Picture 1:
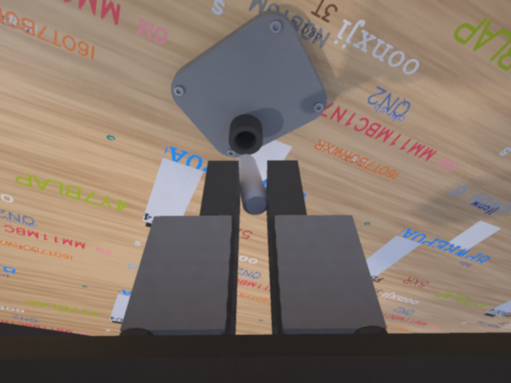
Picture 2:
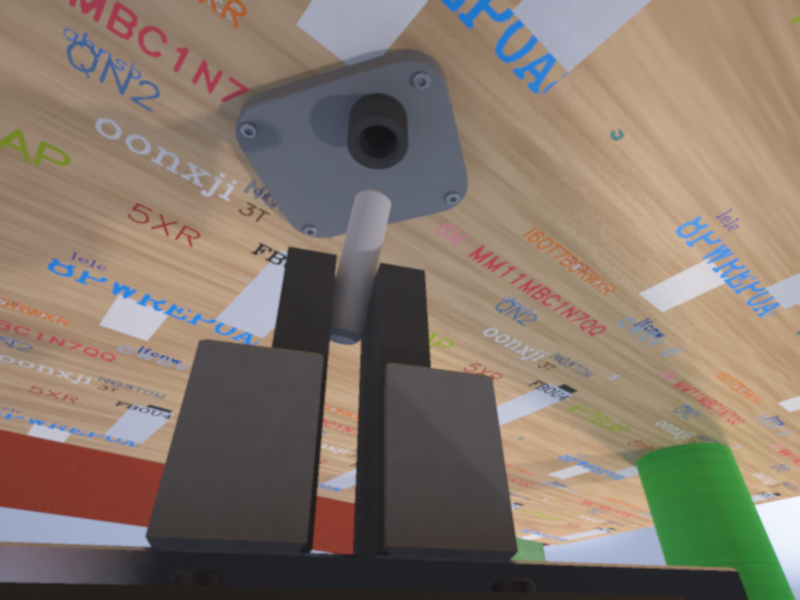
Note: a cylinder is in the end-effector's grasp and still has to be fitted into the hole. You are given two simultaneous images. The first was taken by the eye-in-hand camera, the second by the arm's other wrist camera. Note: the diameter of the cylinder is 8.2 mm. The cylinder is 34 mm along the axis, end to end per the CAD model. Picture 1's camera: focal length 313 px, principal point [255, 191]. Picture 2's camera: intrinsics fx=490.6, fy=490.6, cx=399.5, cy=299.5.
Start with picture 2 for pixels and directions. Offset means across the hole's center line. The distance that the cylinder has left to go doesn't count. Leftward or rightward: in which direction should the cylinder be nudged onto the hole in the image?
Rightward
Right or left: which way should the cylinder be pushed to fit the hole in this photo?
It should be pushed to the right.
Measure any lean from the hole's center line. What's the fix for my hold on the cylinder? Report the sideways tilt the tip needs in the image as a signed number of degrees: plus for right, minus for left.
-10°
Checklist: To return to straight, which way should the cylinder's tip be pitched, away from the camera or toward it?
The tip should be pitched 16° away from the camera.
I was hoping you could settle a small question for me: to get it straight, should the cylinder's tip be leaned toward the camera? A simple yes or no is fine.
No
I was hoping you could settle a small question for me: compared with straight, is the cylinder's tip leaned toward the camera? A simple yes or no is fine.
Yes
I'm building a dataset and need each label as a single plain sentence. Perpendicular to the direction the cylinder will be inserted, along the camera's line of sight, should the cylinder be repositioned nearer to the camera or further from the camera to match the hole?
It should be repositioned nearer to the camera.
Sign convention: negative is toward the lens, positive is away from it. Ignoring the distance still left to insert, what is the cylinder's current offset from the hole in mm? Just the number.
1.8
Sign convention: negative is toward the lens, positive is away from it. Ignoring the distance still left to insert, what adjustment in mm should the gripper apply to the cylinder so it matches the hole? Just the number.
-1.8
